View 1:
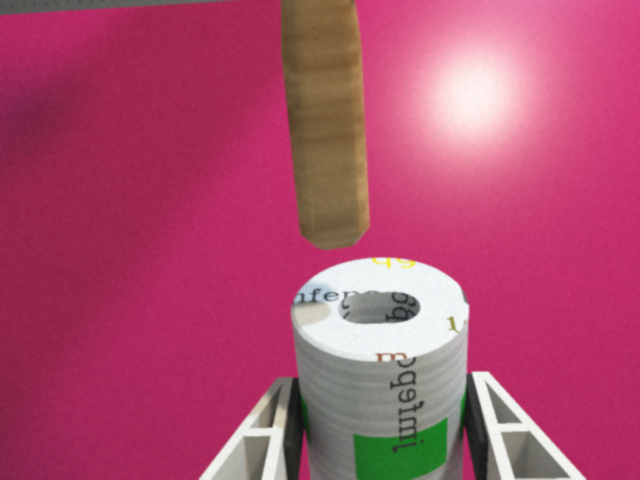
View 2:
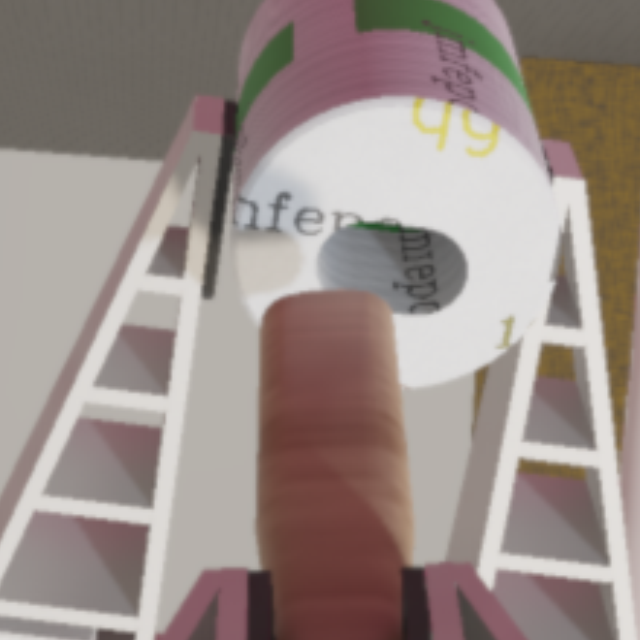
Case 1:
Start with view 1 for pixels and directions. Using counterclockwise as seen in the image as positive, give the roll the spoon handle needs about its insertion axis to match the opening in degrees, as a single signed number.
-11
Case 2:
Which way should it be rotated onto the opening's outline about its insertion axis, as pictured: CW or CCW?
CW
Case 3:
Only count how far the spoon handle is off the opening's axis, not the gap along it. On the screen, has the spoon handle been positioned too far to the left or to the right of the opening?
It has been positioned too far to the left.
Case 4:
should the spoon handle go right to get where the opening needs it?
yes
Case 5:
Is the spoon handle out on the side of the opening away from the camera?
Yes
